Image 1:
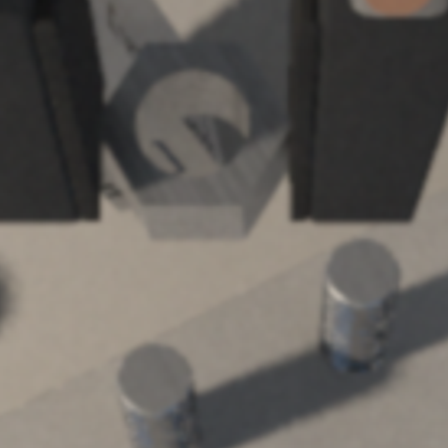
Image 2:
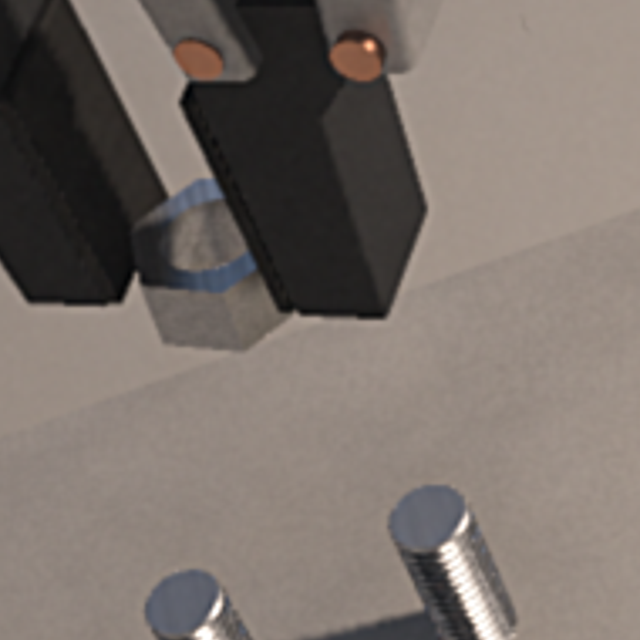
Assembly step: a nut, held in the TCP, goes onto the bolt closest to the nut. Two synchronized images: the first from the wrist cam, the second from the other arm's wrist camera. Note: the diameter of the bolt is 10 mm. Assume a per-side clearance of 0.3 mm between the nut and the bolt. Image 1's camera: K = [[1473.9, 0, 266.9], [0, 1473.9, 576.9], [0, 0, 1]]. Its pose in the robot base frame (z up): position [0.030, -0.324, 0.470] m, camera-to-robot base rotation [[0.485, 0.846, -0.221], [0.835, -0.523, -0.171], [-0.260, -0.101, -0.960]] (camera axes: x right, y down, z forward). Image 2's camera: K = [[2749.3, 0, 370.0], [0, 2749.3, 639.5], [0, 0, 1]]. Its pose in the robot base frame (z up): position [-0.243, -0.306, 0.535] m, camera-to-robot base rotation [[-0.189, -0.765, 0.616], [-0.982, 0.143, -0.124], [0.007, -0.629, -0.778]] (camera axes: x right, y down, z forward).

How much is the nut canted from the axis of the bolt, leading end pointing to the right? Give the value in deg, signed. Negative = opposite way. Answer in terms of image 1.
3

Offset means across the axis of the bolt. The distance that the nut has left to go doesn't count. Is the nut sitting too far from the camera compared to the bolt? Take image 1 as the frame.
Yes

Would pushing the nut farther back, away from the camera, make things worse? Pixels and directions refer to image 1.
Yes
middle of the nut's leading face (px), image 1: (199, 163)
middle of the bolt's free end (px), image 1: (154, 378)
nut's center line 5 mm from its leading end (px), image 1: (195, 140)
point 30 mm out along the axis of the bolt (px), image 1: (133, 269)
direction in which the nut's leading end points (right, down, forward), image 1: [0.03, 0.16, 0.99]
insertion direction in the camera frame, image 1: [0.00, 0.25, 0.97]
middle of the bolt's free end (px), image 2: (428, 515)
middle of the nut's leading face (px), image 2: (232, 295)
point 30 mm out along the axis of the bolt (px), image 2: (351, 348)
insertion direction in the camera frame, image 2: [0.29, 0.56, 0.78]
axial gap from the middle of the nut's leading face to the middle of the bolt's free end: 43.6 mm
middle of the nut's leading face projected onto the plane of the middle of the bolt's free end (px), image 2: (355, 543)
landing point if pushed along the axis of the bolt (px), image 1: (214, 344)
